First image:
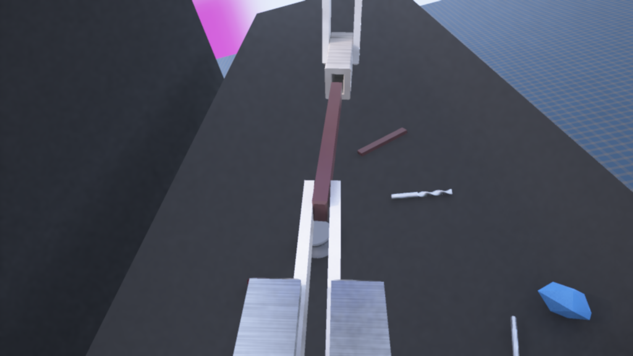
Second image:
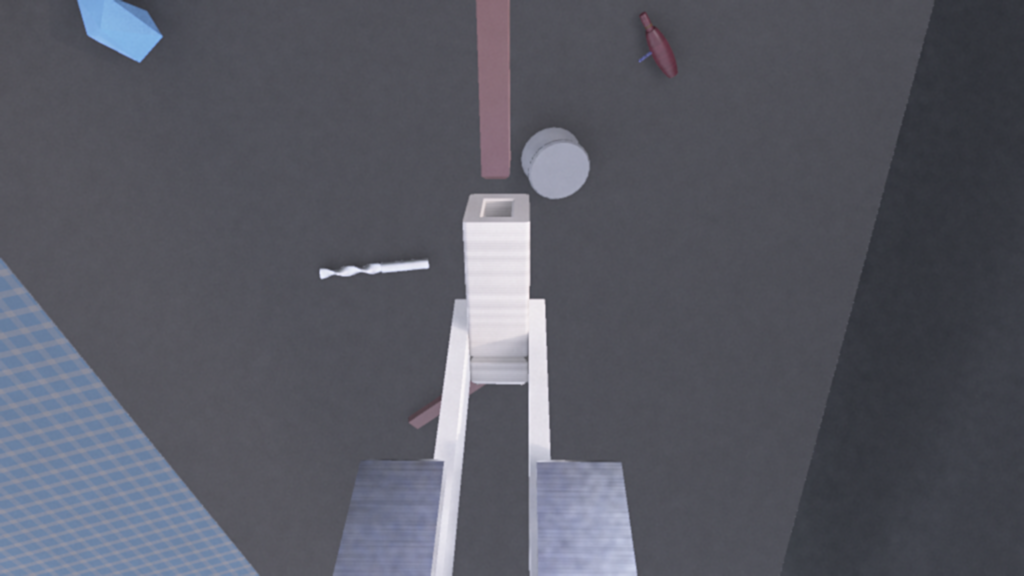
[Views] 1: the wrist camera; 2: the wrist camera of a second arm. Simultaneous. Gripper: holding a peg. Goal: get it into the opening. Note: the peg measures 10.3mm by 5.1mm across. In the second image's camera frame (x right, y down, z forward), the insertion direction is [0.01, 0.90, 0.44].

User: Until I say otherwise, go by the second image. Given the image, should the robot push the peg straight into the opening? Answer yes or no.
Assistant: No. Swing the peg's tail end 3.2 degrees to the far side, pivoting on its tip. Shift the peg 0.15 cm to the far side. Then slide it straight in.

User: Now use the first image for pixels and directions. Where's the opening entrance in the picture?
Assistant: (337, 84)

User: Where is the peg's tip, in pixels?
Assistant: (336, 91)

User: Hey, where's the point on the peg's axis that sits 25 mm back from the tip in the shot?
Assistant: (332, 122)

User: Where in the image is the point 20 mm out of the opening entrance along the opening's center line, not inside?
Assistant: (334, 109)

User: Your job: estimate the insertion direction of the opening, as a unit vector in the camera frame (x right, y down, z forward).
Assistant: [0.11, -0.74, 0.66]

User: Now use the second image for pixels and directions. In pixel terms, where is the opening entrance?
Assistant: (497, 207)

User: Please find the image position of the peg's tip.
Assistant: (496, 171)

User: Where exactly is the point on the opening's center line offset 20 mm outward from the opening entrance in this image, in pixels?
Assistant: (495, 104)

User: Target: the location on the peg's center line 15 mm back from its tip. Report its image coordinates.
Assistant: (495, 91)

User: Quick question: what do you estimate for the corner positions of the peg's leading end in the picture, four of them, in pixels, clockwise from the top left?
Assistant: (488, 164), (506, 164), (505, 178), (485, 178)

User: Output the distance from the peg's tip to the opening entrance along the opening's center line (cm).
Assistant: 0.78

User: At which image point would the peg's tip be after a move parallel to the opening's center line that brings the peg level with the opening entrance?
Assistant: (497, 209)

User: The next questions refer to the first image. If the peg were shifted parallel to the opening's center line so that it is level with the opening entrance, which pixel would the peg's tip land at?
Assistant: (337, 81)
